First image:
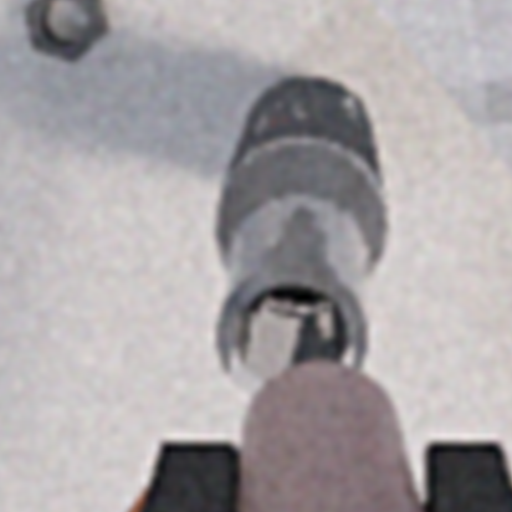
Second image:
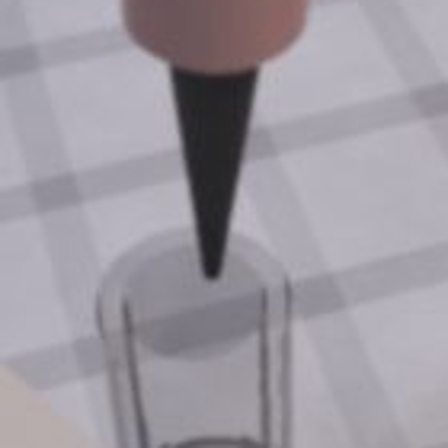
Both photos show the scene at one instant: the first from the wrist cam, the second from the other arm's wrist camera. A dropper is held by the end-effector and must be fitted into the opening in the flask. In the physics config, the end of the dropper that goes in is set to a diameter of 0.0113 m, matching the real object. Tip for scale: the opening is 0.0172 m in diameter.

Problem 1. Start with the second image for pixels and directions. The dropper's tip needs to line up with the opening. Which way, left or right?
Left

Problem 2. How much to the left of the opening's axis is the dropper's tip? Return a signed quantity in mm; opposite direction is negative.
-2.4

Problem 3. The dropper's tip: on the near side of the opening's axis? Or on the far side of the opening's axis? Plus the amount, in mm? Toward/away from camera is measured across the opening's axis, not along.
Far side, 3.7 mm

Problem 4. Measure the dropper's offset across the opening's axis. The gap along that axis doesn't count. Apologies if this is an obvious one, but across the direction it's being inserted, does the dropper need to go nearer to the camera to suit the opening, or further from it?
nearer

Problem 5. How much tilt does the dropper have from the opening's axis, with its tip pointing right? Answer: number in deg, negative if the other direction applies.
-3
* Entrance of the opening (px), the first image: [291, 338]
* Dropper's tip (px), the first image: [308, 316]
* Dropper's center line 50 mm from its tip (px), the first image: [324, 466]
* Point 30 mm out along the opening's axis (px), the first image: [285, 420]
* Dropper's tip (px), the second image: [211, 273]
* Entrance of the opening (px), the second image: [193, 300]
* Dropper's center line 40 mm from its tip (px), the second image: [214, 22]
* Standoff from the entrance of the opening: 0.2 mm
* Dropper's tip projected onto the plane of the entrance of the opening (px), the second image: [211, 274]
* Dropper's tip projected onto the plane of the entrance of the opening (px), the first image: [309, 315]

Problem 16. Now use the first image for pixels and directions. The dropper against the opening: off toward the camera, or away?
toward the camera

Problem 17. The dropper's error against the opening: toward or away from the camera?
Toward
